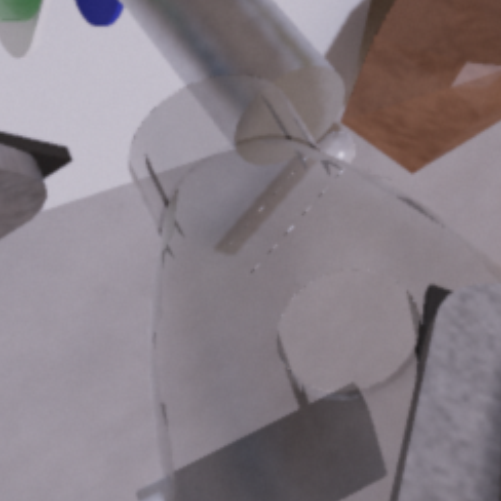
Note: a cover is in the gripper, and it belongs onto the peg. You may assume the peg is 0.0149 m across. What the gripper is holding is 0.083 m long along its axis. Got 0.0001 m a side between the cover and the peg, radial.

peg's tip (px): (290, 116)
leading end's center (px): (212, 141)
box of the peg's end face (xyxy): [234, 65, 344, 165]
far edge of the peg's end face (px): (311, 145)
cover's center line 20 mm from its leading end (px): (283, 270)
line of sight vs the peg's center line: 55°
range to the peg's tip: 14.3 cm
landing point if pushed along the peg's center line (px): (205, 132)
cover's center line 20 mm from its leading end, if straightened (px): (308, 268)

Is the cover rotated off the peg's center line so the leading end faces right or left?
right

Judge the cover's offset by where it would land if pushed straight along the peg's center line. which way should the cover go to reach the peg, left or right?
right

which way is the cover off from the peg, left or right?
left

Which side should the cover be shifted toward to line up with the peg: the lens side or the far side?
the far side

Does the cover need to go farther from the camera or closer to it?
Farther from the camera, by 7.7 mm.

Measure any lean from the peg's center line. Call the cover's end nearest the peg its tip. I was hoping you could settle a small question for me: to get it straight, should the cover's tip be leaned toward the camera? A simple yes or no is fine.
Yes

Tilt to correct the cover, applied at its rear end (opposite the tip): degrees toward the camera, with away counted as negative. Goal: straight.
-7°
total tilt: 9°
